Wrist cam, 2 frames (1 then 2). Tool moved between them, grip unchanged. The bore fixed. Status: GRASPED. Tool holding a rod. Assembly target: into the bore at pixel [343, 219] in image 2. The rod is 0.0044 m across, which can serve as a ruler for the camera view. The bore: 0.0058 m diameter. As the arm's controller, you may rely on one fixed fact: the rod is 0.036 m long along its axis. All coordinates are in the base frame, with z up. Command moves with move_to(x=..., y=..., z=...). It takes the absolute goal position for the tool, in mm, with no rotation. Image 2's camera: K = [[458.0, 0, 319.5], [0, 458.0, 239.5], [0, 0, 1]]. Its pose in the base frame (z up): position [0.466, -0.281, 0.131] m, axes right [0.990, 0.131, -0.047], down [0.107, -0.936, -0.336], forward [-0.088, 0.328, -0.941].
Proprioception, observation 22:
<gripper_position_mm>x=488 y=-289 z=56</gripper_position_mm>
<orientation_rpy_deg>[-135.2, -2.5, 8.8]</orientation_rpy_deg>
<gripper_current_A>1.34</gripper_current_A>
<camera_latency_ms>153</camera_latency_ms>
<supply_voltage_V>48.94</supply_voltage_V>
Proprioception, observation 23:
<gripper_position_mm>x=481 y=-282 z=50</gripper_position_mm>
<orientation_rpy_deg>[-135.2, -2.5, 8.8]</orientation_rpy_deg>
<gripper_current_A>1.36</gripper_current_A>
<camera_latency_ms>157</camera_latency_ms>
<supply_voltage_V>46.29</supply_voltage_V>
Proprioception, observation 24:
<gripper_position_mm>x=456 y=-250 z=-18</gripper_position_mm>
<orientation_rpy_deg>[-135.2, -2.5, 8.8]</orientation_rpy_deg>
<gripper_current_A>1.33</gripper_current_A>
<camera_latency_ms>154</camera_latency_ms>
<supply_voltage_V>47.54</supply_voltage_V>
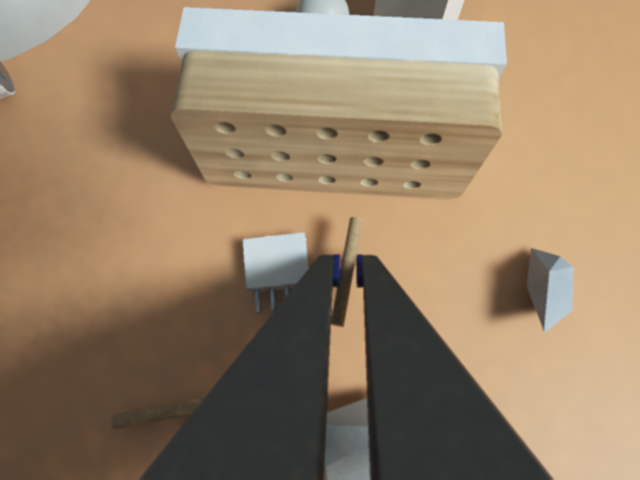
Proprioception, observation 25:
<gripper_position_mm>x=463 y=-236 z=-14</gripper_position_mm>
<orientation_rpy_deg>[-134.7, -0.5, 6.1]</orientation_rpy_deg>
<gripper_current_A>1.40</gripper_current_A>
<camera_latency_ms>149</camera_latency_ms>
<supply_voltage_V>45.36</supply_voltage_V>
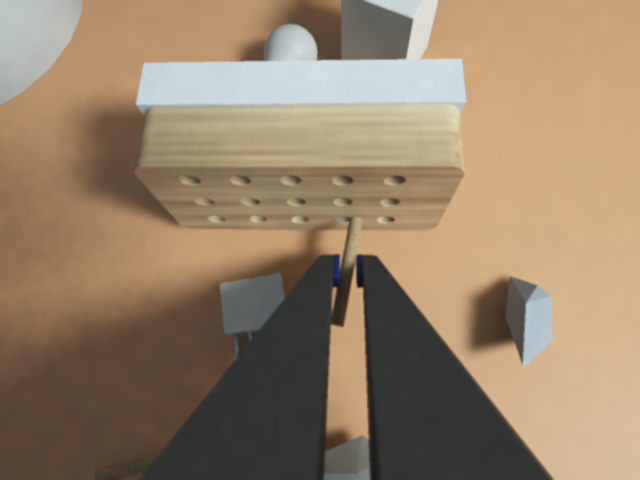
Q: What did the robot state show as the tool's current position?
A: x=463 y=-236 z=-14
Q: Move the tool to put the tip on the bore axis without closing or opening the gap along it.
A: move_to(x=459, y=-236, z=-20)
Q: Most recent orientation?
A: [-134.7, -0.5, 6.1]
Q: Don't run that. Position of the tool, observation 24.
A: x=456 y=-250 z=-18
